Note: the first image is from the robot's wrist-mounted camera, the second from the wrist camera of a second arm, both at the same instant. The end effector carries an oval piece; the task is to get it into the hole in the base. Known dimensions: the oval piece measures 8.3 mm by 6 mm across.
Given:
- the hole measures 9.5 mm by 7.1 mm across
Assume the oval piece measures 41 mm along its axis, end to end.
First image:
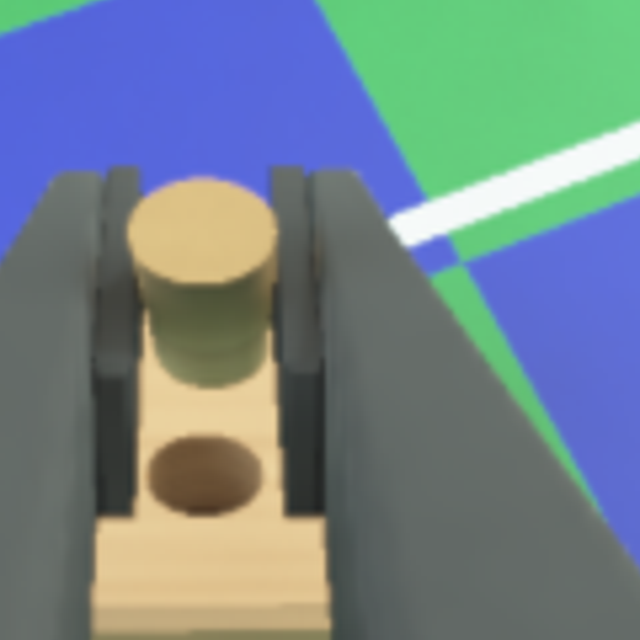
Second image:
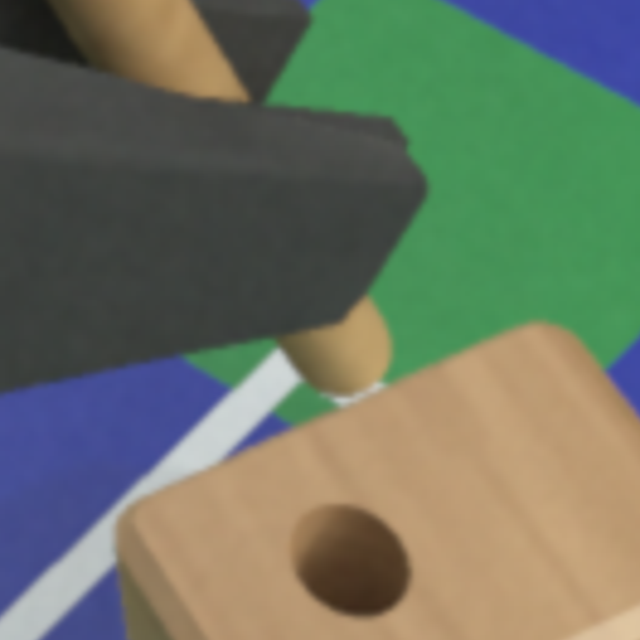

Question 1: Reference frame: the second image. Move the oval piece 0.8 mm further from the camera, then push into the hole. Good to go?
Not yet. Tilt the oval piece's rear end 16.4° to the right and 7.5° further from the camera, pivoting on its leading end. Then make that move, and guide it straight in.
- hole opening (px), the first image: x=204, y=475
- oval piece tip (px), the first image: x=211, y=347
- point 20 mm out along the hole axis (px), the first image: x=202, y=359
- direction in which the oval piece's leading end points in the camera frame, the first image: [0.03, 0.33, 0.94]
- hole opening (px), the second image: x=350, y=560
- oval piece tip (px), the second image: x=336, y=341
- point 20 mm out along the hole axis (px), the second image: x=338, y=360
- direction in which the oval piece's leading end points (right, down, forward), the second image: [0.28, 0.51, 0.81]
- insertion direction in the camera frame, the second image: [0.00, 0.65, 0.76]
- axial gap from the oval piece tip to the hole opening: 22.7 mm
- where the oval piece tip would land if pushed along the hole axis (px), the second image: x=349, y=570
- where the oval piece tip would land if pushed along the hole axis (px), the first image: x=213, y=480
